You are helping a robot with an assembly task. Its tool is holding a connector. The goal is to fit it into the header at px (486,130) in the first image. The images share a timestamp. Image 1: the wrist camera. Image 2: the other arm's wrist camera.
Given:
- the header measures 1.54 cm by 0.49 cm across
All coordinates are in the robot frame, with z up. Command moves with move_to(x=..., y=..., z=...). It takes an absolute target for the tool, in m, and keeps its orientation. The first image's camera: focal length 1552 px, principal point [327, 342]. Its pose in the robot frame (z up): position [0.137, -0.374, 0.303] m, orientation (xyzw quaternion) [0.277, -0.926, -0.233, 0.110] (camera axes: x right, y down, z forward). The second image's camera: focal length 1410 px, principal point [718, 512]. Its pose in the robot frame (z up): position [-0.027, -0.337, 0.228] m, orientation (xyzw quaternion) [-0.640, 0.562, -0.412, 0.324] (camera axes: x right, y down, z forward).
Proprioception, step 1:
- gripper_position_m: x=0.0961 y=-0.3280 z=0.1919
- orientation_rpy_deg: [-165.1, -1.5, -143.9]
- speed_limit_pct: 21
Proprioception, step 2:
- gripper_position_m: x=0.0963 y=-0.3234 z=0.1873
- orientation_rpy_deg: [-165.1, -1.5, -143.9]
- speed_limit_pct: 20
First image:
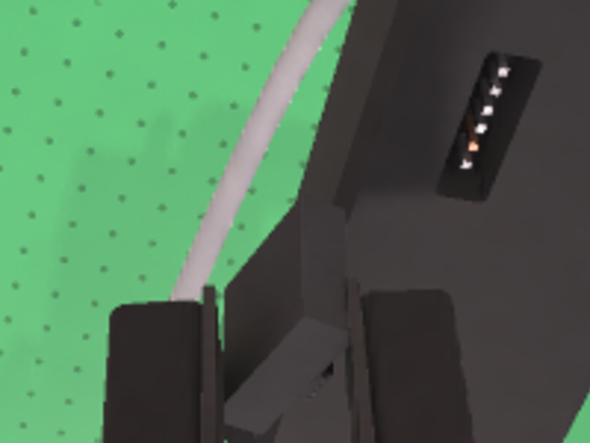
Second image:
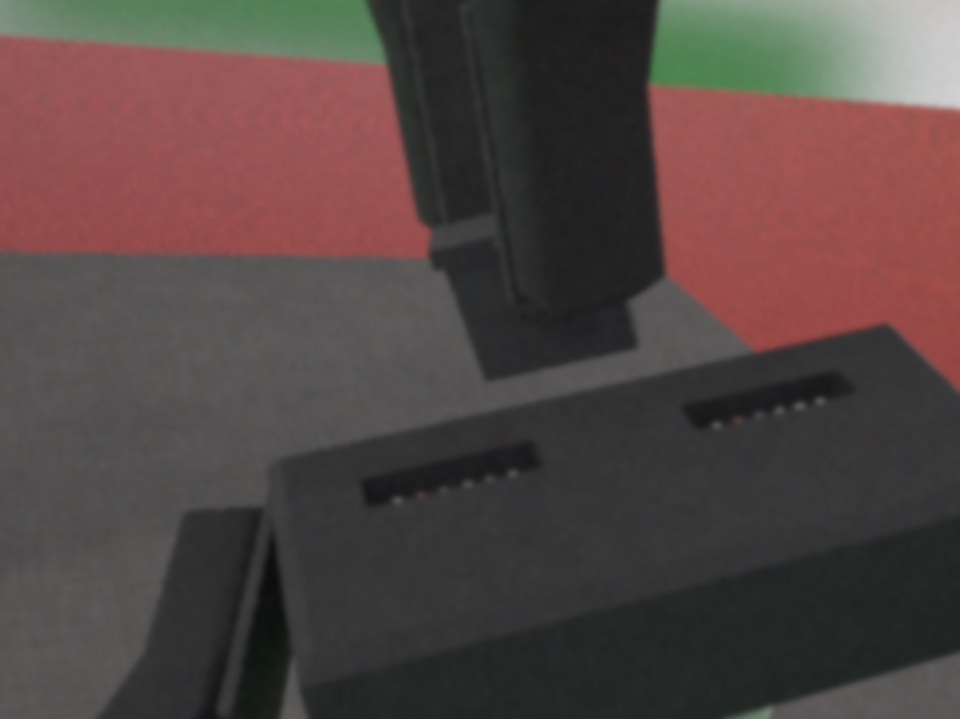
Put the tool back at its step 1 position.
move_to(x=0.0961, y=-0.3280, z=0.1919)
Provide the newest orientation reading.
[-165.1, -1.5, -143.9]
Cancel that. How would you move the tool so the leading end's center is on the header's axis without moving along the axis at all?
move_to(x=0.0884, y=-0.3425, z=0.1906)
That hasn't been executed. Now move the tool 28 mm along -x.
move_to(x=0.0683, y=-0.3234, z=0.1873)
